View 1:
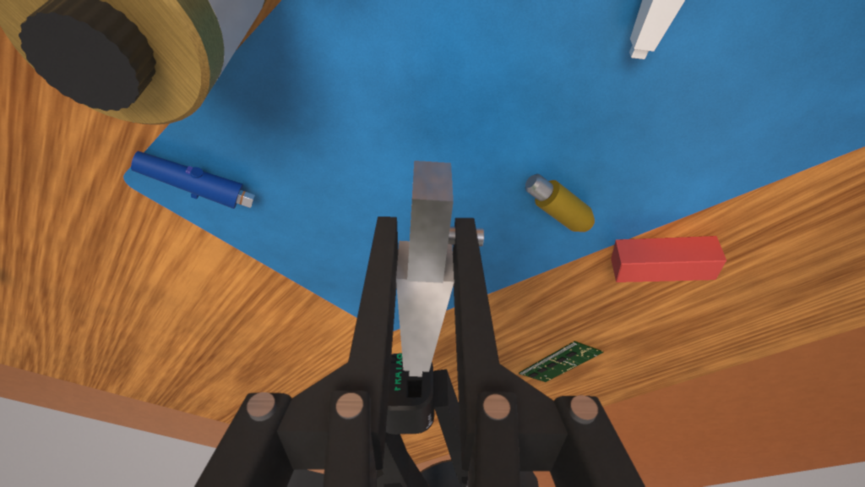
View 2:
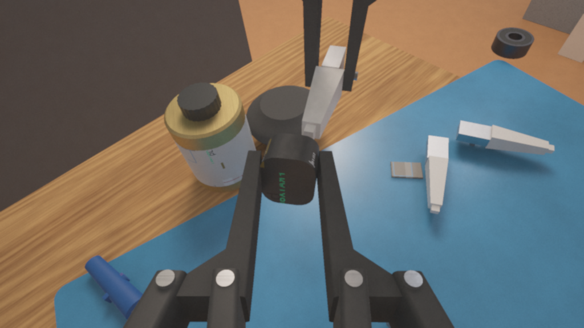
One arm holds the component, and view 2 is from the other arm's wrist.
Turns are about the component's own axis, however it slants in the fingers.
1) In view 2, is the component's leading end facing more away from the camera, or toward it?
Toward
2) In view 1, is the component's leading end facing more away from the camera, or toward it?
Away
